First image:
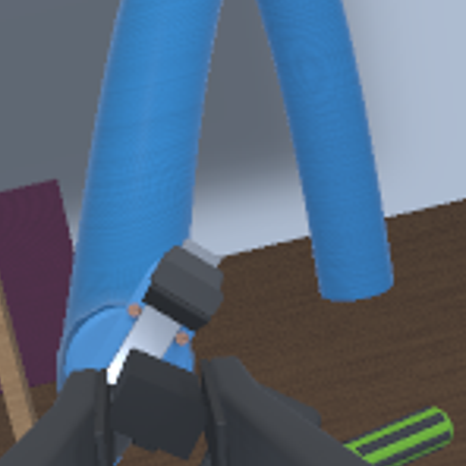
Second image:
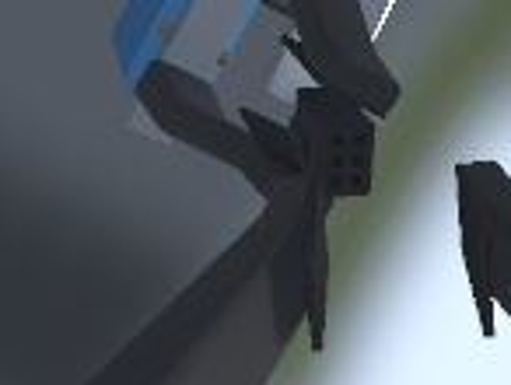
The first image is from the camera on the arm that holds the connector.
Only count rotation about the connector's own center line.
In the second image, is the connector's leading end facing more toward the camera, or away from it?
Toward
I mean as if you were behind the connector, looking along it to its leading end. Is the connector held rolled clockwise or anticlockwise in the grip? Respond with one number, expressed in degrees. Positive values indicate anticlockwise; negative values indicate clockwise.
-29
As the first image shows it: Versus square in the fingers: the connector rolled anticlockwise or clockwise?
Clockwise
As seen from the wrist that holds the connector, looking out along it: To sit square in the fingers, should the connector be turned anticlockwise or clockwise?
Anticlockwise
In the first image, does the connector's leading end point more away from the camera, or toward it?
Away
